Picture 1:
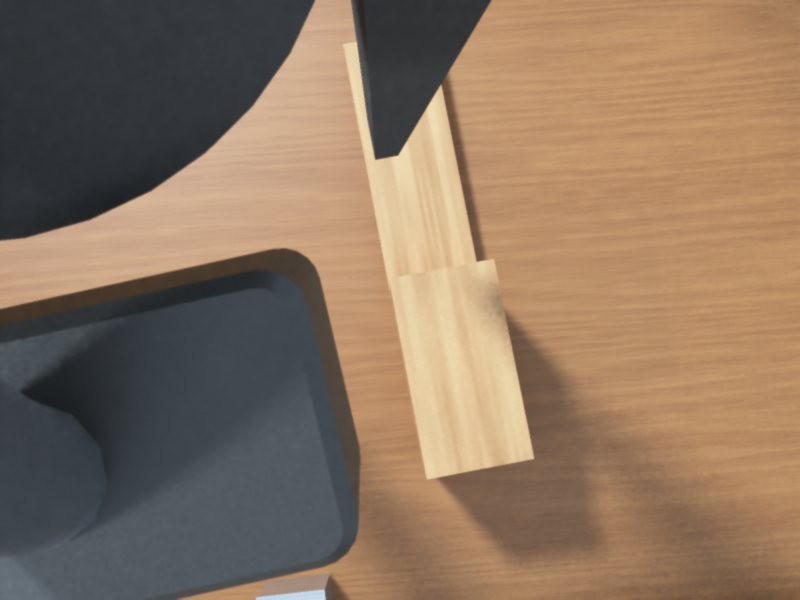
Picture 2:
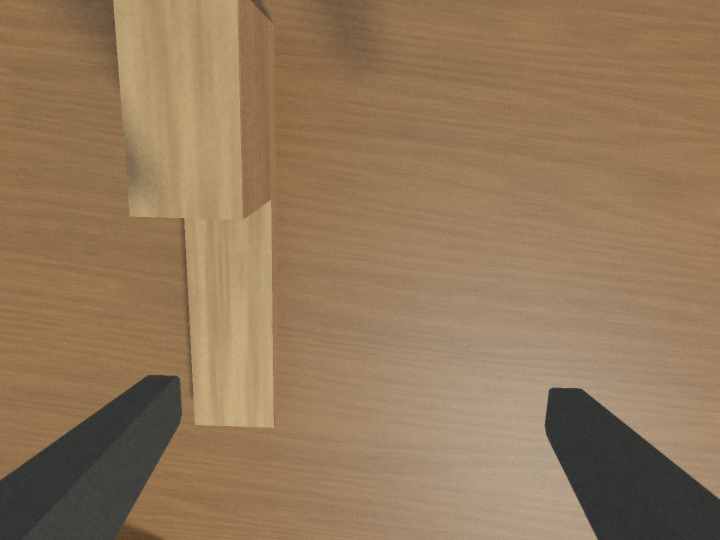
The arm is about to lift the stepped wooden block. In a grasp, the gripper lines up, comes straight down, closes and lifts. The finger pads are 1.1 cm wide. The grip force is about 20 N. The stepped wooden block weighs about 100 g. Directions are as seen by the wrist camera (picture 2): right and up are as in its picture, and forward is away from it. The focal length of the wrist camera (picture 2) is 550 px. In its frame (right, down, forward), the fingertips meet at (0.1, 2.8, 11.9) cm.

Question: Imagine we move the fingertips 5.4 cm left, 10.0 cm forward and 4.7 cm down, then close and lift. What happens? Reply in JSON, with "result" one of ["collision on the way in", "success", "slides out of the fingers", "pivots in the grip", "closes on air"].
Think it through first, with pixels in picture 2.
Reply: Open fingertips: (126, 456) and (324, 463)
Their height above the table: 3.2 cm
Way in: clear.
Between the pads: nothing. They close 2.0 cm short of it.
Answer: {"result": "closes on air"}

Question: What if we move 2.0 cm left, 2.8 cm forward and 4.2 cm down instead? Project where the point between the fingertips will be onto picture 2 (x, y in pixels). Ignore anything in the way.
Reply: (286, 533)

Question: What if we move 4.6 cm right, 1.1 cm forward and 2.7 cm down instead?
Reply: (558, 507)

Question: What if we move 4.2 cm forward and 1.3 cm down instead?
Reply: (362, 410)

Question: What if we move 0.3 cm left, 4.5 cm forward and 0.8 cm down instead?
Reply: (350, 392)
